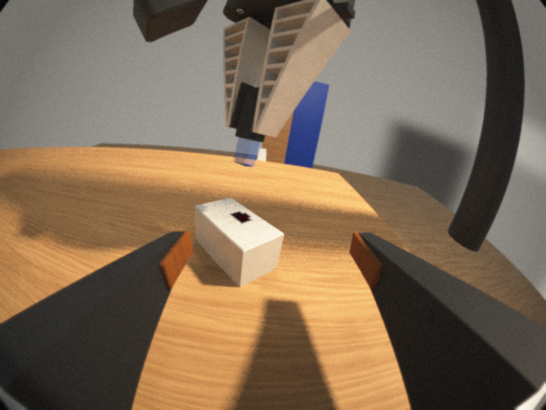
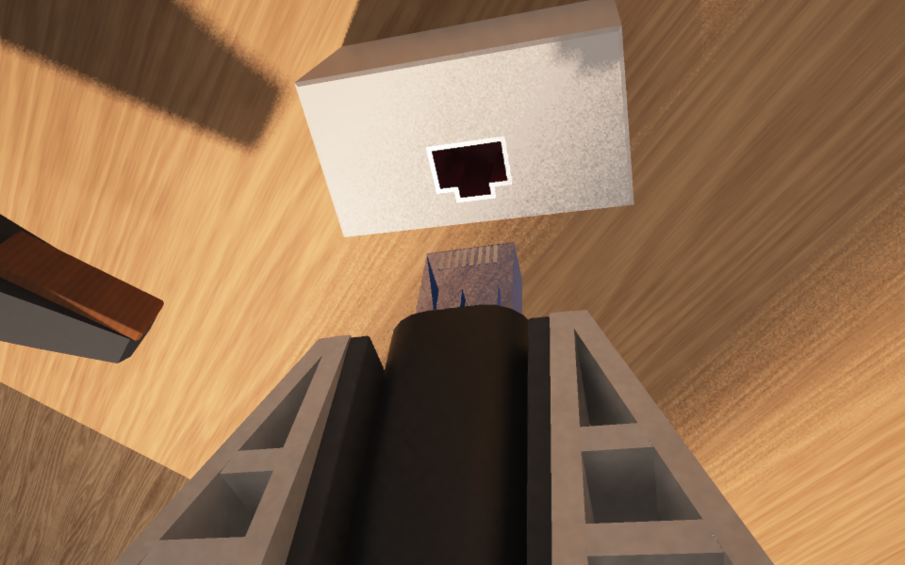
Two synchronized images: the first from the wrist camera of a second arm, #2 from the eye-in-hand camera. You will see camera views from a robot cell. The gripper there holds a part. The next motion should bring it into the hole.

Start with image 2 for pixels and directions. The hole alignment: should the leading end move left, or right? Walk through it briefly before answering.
Leading end at (475, 266), hole at (469, 165)
Gap along the axis ≈ 32.3 mm
Pushed straight in, it lands at (499, 171)
Its miss has a component of 30.1 px right
Scale that way ≈ 5.74 px/mm
Offset = 30.1 / 5.74 = 5.2 mm
=> left

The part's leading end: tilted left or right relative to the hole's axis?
left

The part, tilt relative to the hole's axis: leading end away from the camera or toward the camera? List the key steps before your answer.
If it were straight, the part would be seen about 32° from end-on
It's seen about 39° from end-on
Its rear end leans 39 - 32 = 7° away from the camera, so its leading end points toward the camera
=> toward
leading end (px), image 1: (243, 164)
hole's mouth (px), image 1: (240, 217)
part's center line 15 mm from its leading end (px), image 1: (249, 139)
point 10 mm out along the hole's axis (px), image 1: (242, 202)
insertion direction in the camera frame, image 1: [-0.16, 0.89, 0.43]
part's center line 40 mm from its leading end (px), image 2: (446, 555)
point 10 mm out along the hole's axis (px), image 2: (461, 189)
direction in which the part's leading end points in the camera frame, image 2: [0.09, -0.65, 0.75]
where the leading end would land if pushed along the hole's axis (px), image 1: (238, 213)

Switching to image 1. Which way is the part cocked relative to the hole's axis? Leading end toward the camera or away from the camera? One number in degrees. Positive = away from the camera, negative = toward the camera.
-7
